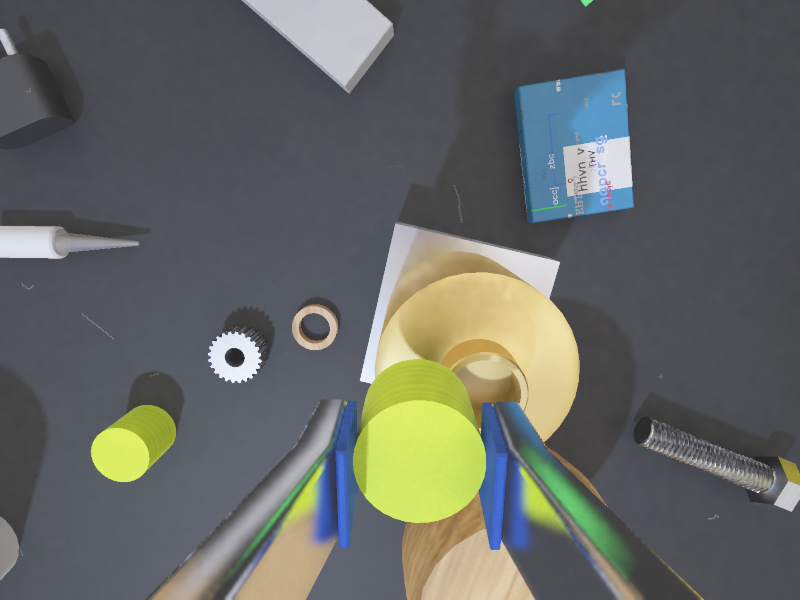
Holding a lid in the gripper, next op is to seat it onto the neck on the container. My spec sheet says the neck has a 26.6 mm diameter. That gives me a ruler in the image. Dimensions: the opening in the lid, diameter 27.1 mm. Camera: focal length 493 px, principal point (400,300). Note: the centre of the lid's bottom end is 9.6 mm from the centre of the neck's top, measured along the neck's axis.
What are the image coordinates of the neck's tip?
(484,395)

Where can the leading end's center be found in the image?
(417,409)

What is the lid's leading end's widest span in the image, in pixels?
105 px

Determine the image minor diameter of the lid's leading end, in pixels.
98 px

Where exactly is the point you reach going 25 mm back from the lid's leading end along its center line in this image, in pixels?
(419,453)

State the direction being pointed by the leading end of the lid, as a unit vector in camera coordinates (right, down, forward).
[0.02, -0.19, 0.98]

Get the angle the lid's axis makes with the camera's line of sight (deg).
24 deg

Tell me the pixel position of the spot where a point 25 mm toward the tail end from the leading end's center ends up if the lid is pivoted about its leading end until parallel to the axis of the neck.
(418,453)

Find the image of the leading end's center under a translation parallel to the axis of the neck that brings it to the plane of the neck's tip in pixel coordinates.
(416,396)

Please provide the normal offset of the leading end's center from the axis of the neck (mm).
20.3 mm
